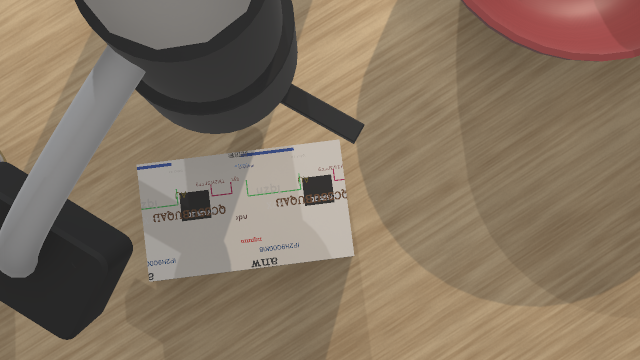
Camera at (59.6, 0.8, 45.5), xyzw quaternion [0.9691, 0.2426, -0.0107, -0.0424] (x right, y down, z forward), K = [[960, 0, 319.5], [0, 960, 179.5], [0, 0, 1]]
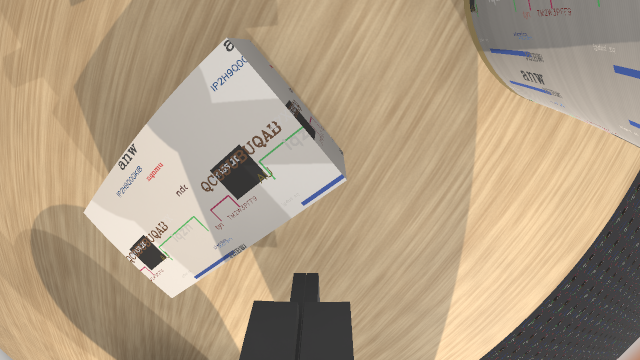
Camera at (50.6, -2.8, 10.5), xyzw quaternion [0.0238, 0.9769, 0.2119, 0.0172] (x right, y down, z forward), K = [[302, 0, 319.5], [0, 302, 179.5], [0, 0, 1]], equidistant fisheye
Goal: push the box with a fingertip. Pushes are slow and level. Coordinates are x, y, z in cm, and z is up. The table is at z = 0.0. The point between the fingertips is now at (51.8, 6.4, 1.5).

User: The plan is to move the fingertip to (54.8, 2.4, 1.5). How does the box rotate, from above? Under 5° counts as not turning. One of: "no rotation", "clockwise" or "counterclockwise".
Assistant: no rotation
